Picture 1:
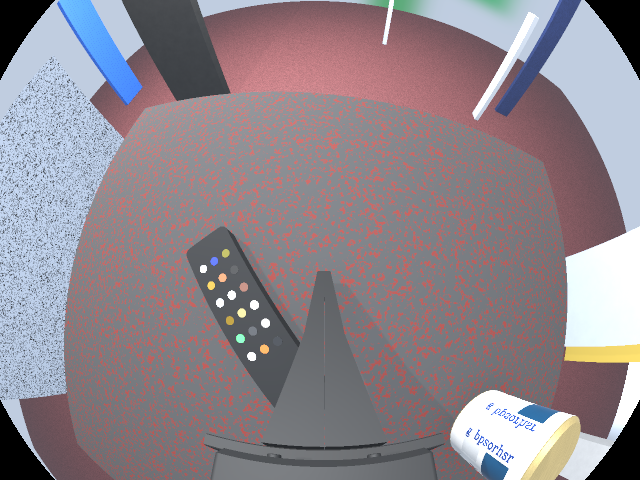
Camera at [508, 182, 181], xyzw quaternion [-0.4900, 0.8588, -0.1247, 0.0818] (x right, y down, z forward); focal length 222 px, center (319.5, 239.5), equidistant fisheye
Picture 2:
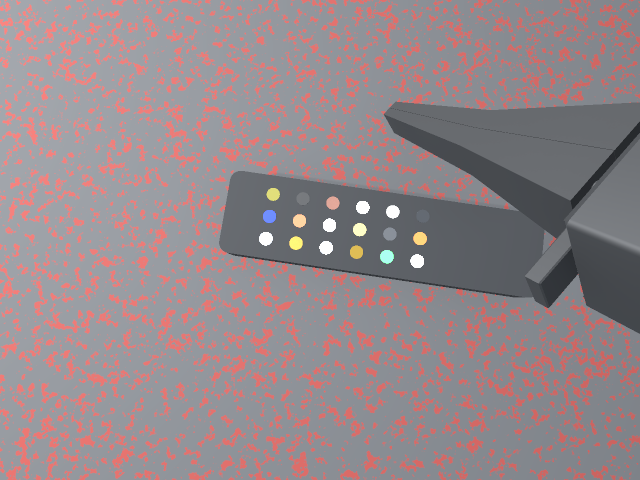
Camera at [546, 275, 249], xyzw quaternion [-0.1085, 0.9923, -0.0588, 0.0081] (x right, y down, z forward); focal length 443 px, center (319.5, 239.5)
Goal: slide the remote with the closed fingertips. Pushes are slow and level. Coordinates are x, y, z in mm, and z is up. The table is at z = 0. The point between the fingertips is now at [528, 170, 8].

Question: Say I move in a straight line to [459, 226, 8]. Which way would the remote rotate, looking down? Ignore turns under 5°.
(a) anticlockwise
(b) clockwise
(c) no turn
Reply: b

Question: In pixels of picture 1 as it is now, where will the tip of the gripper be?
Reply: [306, 386]

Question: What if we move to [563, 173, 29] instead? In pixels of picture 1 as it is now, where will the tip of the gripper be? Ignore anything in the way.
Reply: [295, 232]

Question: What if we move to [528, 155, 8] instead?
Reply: [340, 267]

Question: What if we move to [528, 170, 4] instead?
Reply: [323, 277]
